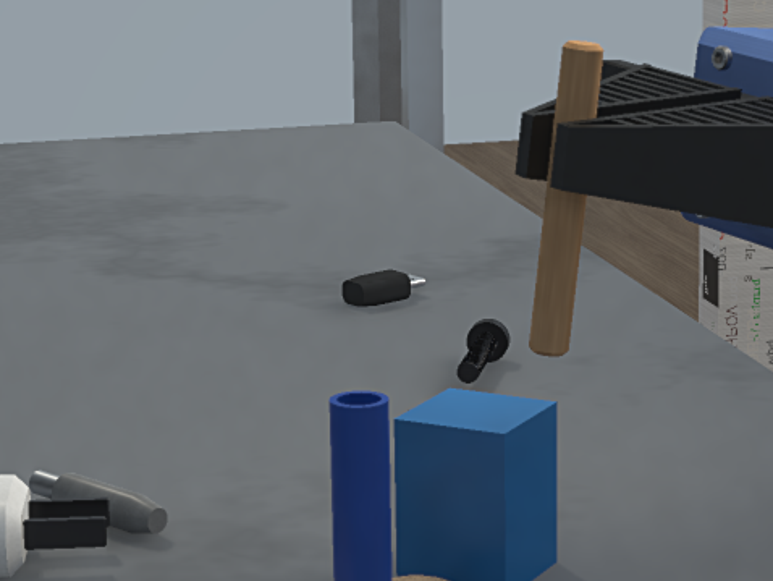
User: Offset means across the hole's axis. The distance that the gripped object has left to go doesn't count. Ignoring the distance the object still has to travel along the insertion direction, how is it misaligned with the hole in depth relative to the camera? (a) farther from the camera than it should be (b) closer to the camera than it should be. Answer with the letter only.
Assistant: a
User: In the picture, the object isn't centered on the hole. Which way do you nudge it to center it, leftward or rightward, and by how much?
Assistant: Leftward, 35 mm
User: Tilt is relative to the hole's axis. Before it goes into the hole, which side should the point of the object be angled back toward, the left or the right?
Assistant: It should be angled back toward the right.
